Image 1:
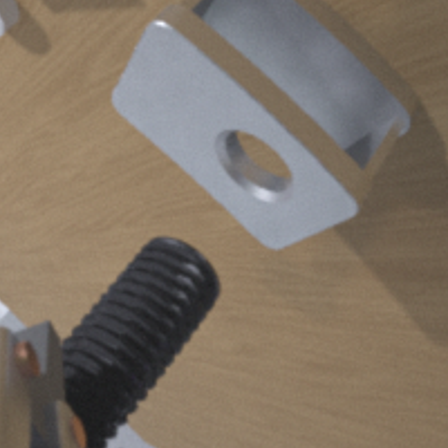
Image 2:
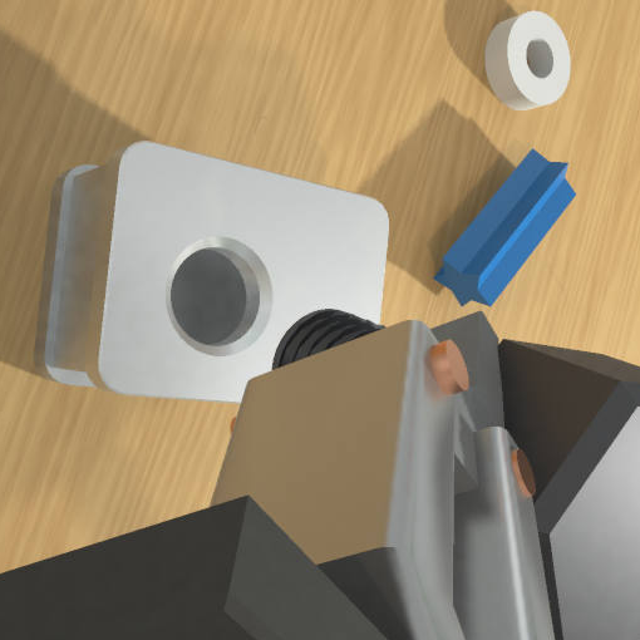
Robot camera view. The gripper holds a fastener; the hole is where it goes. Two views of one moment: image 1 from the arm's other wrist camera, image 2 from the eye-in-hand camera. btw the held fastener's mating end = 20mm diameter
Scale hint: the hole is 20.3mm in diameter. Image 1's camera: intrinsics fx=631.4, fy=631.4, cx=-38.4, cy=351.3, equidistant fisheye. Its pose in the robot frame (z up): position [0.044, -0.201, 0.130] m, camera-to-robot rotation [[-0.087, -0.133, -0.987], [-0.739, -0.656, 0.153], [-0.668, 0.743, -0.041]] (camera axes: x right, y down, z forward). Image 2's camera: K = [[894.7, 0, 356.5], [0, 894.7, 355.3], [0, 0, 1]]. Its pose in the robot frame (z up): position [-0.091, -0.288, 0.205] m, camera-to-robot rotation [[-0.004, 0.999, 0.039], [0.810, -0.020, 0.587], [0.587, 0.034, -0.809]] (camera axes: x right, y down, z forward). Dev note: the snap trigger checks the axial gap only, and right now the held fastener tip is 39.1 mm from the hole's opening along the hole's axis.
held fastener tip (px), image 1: [183, 270]
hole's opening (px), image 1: [254, 167]
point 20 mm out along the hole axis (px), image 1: [210, 221]
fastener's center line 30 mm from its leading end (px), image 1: [102, 372]
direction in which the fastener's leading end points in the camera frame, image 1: [0.66, -0.71, 0.27]
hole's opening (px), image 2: [221, 296]
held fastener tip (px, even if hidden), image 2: [320, 364]
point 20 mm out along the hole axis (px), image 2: [271, 294]
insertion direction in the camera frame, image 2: [-0.59, -0.03, 0.81]
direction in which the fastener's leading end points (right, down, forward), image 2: [-0.56, -0.26, 0.79]
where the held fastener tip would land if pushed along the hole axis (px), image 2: [213, 356]
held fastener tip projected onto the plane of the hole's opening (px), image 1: [276, 151]
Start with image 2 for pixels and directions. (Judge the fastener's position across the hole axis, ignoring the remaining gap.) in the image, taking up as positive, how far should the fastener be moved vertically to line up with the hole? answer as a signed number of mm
+12 mm
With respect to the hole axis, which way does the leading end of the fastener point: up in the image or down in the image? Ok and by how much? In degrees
up, 13.1 deg
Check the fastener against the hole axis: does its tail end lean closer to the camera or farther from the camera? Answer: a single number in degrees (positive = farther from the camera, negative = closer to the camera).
-0.9
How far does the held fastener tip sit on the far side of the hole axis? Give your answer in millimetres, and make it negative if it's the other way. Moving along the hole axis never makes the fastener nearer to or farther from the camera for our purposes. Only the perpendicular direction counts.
-2
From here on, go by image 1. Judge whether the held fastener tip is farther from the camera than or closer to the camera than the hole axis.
closer
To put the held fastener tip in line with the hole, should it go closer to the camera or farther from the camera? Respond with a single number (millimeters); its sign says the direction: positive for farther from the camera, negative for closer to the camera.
12
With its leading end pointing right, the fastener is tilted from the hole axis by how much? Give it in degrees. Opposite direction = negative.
-1.4
